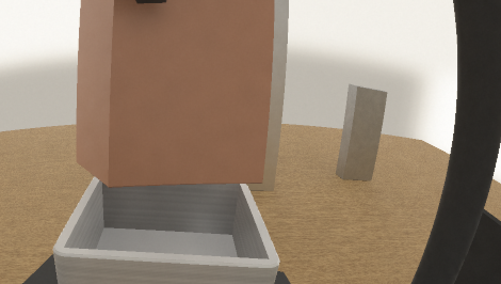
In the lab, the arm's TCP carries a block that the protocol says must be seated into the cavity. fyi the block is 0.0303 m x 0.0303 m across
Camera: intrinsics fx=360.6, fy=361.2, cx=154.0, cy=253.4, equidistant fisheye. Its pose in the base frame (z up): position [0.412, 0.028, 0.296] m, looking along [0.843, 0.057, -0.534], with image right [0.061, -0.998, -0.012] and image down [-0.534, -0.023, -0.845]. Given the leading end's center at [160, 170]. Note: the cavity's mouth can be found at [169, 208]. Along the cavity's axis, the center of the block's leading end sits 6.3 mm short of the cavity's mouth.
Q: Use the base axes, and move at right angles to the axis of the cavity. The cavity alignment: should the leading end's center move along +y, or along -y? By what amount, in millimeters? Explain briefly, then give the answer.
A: Move right ≈ 2.2 mm, along [0.02, -1.00, -0.04]
Move to the far side ≈ -5.0 mm, along [1.00, 0.02, 0.00]
y: 2.2 × -1.0 + -5.0 × 0.02 = -2.3 mm
Final answer: 2.3 mm -y
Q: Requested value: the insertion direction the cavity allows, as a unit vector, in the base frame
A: [0.00, 0.04, -1.00]
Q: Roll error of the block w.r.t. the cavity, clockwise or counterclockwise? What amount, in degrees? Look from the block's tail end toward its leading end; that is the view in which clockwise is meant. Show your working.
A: Across its leading end, its midline runs from [89, 172] to [221, 170]
Matched to the cavity, that would run from [89, 167] to [231, 175]
So it's rolled about 25° counterclockwise
Final answer: 25 degrees counterclockwise
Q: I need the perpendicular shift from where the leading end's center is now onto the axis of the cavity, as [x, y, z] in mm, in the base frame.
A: [-4.9, -2.3, -0.1]
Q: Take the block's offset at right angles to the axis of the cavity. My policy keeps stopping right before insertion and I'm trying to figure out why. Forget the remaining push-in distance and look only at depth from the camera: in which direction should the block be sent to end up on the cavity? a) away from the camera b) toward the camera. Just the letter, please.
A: b
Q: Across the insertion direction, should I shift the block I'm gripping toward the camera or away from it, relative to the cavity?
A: I should shift it toward the camera.
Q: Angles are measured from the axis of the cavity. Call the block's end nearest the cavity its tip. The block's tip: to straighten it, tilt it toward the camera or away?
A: Away, by 10°.
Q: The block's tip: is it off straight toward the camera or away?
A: Toward, by 10°.
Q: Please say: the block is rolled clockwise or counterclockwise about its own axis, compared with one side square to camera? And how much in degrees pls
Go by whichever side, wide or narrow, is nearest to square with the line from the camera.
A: 23 degrees counterclockwise
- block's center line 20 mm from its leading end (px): [164, 75]
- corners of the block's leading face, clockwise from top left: [76, 162], [191, 160], [262, 183], [108, 188]
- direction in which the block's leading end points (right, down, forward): [-0.04, 0.93, 0.38]
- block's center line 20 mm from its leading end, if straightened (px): [163, 75]
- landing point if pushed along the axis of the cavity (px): [159, 198]
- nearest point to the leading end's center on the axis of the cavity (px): [170, 179]
